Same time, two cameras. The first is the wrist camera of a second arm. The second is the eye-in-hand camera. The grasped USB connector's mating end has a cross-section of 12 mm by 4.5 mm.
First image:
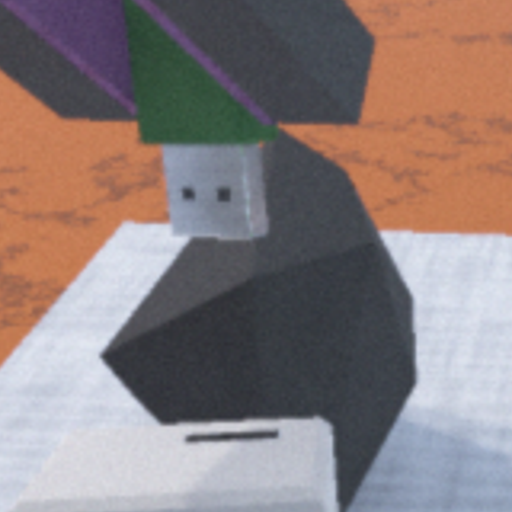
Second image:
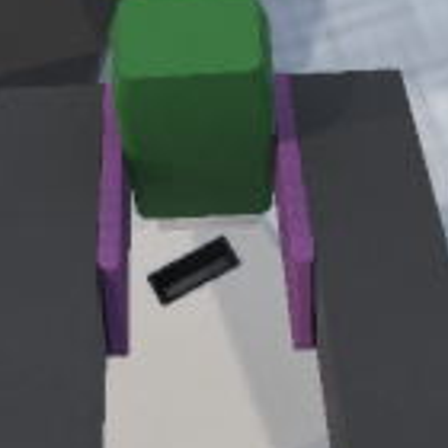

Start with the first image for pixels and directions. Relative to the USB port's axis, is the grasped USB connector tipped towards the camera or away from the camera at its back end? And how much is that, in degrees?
0°
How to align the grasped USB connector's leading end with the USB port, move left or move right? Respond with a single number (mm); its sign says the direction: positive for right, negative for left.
-0.8
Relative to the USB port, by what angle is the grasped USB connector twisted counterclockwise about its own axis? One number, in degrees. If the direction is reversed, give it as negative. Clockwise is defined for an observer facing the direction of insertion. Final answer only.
-27
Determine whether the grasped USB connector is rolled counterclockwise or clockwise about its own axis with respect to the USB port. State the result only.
clockwise
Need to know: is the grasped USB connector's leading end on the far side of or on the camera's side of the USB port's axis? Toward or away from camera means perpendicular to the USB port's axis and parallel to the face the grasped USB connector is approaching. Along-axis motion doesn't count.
camera's side
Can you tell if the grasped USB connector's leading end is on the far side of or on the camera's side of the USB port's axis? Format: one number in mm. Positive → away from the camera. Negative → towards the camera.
-3.1
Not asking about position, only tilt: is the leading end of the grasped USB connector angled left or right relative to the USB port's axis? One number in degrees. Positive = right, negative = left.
+1
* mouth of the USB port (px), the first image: [232, 436]
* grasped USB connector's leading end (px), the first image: [220, 235]
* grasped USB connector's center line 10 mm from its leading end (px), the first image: [211, 158]
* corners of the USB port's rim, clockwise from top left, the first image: [187, 434], [279, 430], [277, 438], [183, 443]
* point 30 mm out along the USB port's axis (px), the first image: [212, 219]
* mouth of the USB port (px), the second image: [193, 270]
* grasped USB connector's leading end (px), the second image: [206, 212]
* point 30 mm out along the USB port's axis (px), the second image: [186, 190]
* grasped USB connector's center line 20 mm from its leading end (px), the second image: [200, 148]
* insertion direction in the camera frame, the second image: [0.09, 0.47, 0.88]
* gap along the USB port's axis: 28.2 mm
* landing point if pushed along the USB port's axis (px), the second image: [210, 284]
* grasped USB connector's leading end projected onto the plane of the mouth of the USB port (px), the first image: [238, 441]
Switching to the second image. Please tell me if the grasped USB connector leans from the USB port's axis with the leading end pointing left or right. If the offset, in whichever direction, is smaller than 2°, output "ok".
ok
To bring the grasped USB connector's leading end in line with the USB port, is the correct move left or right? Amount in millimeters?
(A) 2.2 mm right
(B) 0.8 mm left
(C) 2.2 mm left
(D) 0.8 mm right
C
